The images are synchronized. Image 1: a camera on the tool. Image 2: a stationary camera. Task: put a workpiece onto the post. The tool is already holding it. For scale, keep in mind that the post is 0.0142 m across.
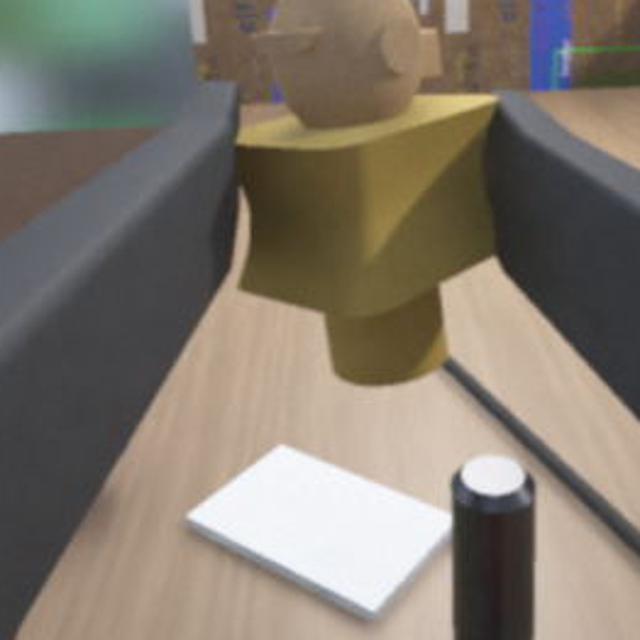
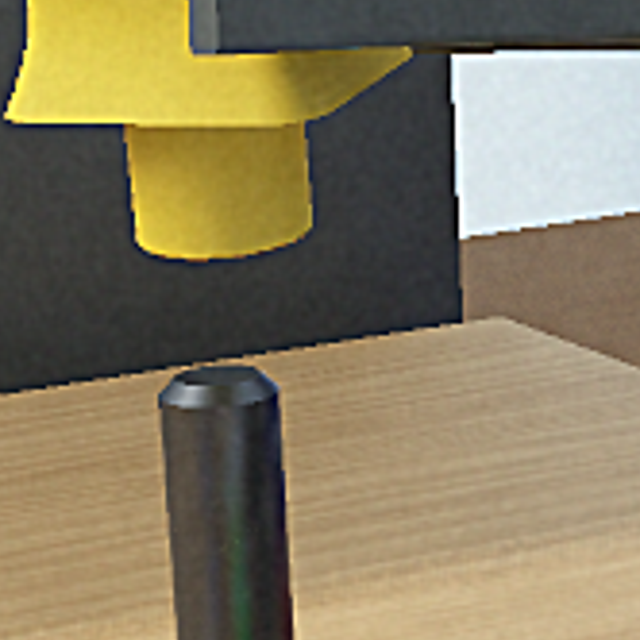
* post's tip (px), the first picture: (493, 474)
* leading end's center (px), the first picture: (390, 359)
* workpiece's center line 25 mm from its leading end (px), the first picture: (368, 210)
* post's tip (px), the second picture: (217, 375)
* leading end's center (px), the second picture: (225, 232)
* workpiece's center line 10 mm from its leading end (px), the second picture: (216, 142)
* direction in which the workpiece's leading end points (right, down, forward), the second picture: [0.13, 0.93, 0.35]
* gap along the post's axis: 19.9 mm
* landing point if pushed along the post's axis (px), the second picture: (236, 409)
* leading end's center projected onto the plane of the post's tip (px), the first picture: (394, 466)
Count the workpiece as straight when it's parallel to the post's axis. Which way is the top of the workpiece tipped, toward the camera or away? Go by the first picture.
away
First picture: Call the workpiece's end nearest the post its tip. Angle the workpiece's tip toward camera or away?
away
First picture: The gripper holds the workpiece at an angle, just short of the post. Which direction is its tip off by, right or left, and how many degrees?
Right, 6 degrees
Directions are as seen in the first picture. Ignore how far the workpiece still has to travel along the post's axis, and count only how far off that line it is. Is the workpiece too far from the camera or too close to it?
Too far from the camera, by 2.3 mm.
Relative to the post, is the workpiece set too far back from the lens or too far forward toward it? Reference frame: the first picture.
Too far back from the lens, 2.3 mm.
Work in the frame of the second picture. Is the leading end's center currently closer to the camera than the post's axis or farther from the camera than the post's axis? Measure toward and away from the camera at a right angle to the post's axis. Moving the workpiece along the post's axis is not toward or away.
closer
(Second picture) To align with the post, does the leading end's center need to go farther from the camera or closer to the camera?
farther
